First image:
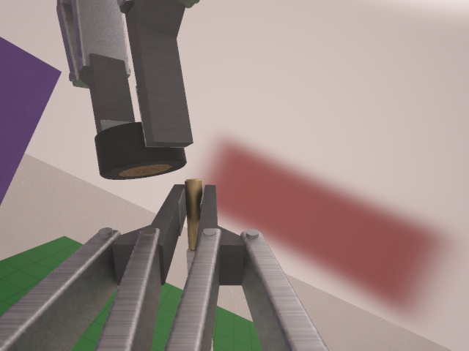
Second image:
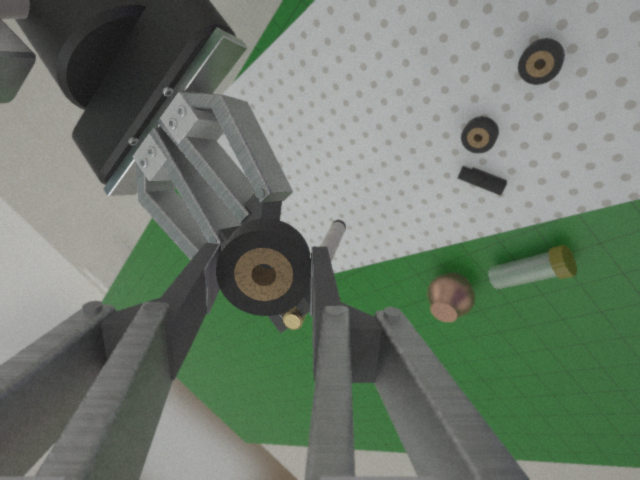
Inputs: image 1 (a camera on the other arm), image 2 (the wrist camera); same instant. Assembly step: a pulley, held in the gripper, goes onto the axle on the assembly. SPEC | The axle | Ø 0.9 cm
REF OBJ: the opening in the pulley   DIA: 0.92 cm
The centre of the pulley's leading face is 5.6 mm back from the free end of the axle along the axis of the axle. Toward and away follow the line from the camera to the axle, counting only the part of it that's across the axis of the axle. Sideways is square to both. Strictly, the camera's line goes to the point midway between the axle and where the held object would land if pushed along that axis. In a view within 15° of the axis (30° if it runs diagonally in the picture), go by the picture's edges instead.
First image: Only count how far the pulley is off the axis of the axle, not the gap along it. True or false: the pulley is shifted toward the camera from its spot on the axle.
True
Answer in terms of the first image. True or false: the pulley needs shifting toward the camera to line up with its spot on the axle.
False
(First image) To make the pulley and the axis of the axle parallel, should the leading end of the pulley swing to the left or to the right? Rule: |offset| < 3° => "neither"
Left
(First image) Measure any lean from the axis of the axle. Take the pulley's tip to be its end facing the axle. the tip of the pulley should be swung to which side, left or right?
left
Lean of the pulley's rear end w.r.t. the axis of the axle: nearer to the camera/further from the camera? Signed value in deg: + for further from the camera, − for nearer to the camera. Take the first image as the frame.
11
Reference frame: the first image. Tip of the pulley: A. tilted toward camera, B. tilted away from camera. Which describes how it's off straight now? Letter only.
A
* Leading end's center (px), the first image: (145, 171)
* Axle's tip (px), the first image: (193, 179)
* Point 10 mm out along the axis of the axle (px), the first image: (192, 159)
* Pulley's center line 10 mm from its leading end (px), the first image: (141, 148)
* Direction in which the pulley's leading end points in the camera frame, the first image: [0.20, 0.97, -0.12]
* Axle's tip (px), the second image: (292, 321)
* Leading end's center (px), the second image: (267, 258)
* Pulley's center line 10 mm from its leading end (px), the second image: (265, 269)
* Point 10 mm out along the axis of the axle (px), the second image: (286, 334)
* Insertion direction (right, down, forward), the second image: [0.18, -0.33, 0.93]
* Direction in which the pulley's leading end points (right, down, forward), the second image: [-0.03, -0.35, 0.94]
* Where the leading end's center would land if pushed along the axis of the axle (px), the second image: (272, 253)
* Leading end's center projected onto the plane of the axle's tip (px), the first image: (146, 184)
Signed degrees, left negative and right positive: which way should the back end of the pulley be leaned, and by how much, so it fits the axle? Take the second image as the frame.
-11°
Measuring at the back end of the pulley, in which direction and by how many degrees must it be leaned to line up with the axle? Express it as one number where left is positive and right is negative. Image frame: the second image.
+11°
